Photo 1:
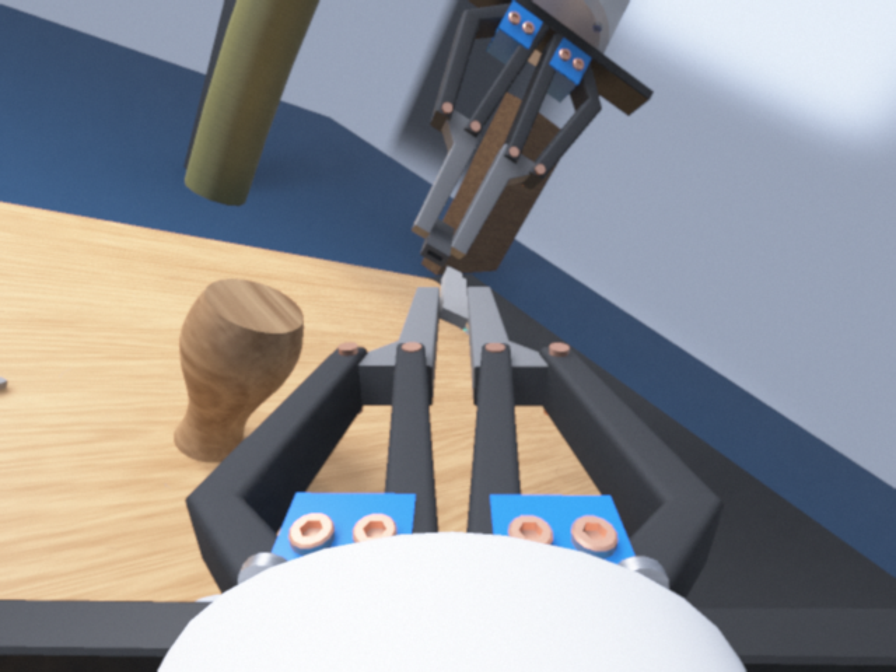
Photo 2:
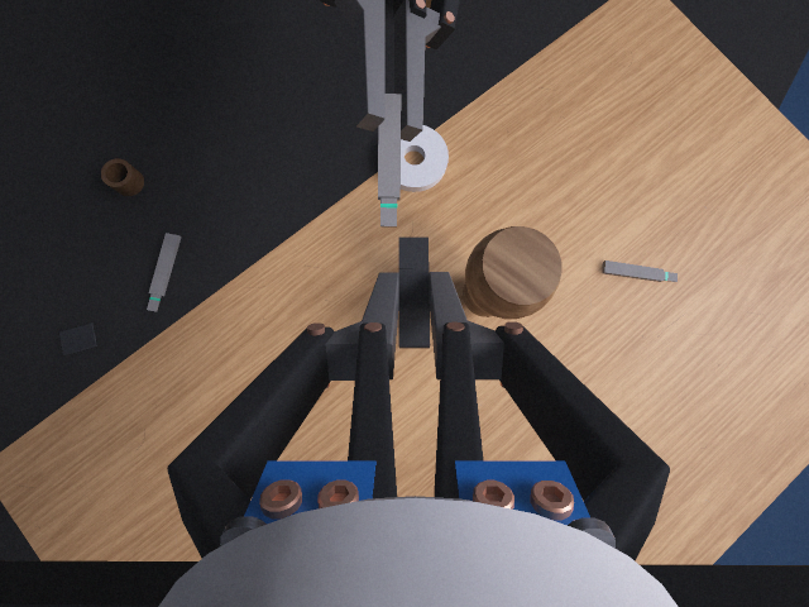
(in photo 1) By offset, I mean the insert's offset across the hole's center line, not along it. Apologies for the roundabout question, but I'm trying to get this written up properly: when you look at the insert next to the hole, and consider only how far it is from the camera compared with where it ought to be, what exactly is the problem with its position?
It's too far from the camera
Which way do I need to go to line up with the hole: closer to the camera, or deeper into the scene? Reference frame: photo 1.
Closer to the camera.
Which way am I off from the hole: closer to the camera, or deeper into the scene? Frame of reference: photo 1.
Deeper into the scene.
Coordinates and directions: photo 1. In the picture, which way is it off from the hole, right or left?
right
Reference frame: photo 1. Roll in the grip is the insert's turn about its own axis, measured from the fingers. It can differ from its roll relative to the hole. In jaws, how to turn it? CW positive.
-26°
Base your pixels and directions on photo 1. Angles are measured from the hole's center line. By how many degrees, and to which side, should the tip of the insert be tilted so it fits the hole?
2° to the right
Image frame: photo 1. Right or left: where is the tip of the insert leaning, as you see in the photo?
left
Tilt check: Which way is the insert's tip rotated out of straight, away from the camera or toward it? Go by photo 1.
The tip is rotated 6° away from the camera.
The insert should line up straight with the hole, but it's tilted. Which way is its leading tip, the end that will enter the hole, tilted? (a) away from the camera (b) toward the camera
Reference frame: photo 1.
a
